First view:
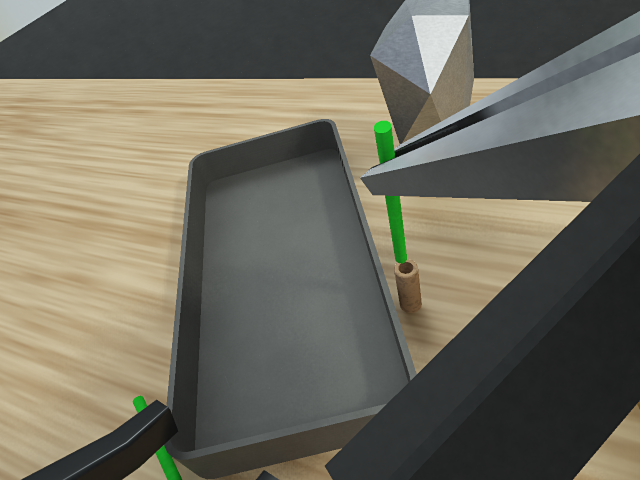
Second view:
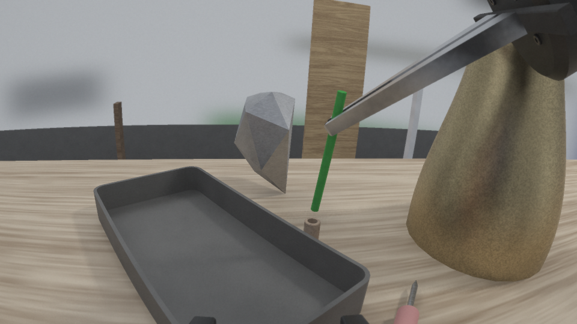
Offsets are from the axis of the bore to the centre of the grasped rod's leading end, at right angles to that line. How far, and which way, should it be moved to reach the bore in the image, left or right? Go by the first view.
1 mm right

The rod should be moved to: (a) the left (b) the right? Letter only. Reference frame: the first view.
b

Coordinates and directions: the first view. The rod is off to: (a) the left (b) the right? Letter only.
a

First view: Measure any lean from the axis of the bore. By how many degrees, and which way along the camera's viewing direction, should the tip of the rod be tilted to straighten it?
10° toward the camera

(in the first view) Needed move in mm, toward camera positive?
-2 mm
